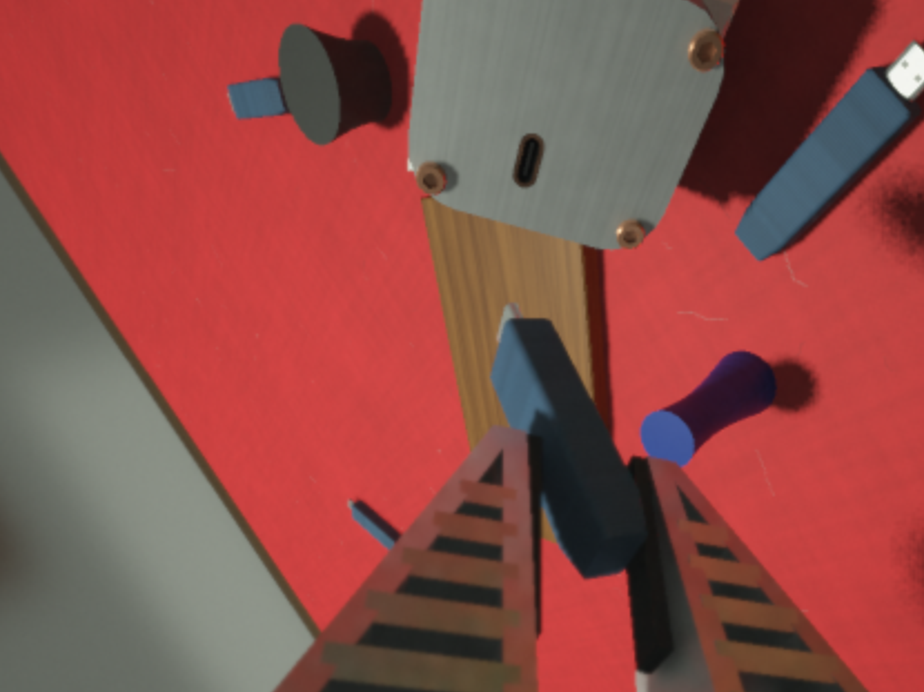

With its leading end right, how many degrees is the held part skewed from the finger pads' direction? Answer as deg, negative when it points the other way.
-20
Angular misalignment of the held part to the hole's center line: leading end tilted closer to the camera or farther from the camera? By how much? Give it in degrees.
Closer, 2 deg
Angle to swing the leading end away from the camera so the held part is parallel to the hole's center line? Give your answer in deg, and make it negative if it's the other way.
2
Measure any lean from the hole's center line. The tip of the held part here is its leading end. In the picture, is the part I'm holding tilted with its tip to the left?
Yes
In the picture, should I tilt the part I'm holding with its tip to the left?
No
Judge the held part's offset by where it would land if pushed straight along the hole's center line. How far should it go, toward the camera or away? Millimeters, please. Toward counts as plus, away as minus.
+7.8 mm
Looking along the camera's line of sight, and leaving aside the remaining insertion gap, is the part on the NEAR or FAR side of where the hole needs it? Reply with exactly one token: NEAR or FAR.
FAR
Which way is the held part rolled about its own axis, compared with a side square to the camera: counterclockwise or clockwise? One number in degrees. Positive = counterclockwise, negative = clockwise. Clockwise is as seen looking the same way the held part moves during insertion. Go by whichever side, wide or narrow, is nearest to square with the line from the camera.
-33
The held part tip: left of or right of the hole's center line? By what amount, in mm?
Left, 2.0 mm
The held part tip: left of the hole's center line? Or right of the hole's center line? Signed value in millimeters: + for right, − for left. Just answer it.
-2.0
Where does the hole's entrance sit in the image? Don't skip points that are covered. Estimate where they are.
(528, 161)
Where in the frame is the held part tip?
(507, 322)
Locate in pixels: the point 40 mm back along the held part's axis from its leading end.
(591, 506)
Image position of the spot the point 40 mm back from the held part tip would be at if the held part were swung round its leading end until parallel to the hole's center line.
(493, 506)
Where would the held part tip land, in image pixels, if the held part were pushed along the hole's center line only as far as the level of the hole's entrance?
(516, 198)
